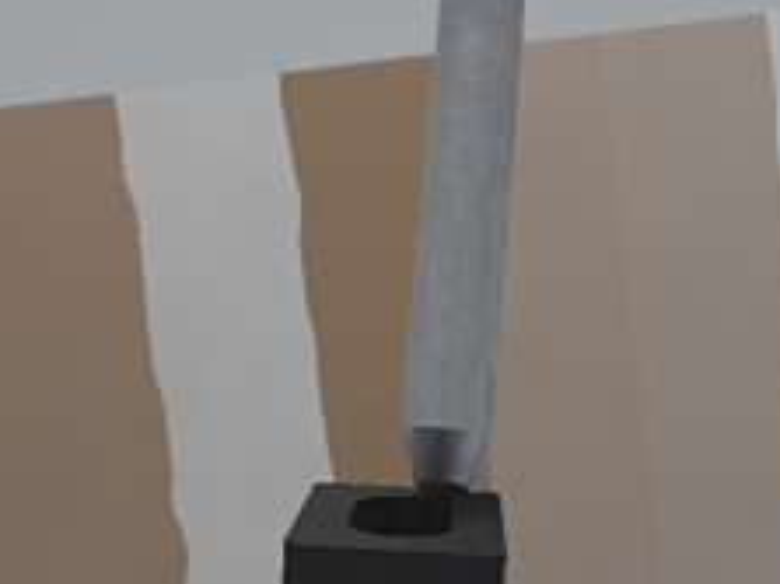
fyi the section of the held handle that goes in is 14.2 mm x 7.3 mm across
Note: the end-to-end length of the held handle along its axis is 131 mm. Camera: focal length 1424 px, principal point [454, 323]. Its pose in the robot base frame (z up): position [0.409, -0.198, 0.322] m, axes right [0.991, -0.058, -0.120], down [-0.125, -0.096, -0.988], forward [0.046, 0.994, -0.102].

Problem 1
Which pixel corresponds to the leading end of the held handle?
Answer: [442, 488]
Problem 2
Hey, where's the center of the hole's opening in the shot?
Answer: [401, 515]
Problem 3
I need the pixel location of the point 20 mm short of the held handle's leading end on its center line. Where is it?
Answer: [461, 264]
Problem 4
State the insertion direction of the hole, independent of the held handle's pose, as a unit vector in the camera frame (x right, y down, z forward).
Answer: [-0.06, 0.99, 0.08]
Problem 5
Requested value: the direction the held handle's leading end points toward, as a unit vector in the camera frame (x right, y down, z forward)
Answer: [-0.08, 0.97, -0.24]
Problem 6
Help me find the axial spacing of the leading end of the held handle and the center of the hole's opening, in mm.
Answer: 1.5 mm
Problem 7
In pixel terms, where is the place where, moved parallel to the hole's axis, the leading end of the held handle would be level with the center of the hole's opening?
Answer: [441, 505]
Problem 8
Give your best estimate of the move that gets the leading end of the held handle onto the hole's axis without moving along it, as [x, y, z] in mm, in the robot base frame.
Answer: [-3.4, -4.4, 0.7]
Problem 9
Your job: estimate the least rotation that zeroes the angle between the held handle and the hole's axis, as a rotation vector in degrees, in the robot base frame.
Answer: [18, -3, -3]
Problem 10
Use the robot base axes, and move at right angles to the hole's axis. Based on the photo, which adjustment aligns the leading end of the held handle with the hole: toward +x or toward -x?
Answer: -x
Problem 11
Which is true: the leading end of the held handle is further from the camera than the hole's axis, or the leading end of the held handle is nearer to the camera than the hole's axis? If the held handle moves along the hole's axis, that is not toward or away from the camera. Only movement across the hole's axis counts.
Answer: further
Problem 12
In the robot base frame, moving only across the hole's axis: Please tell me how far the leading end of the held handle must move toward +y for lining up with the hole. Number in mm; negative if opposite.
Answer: -4.4
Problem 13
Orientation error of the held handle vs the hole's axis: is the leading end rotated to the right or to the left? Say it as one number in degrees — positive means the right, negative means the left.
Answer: -2
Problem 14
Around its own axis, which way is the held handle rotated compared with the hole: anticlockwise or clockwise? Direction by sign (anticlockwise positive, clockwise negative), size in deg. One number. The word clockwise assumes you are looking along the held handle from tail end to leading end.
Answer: -6
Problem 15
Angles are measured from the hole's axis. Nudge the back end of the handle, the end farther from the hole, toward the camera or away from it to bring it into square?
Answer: Toward the camera
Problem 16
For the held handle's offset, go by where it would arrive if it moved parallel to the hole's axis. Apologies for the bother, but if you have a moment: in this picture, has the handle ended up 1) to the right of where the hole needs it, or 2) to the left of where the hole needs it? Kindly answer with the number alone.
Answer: 1
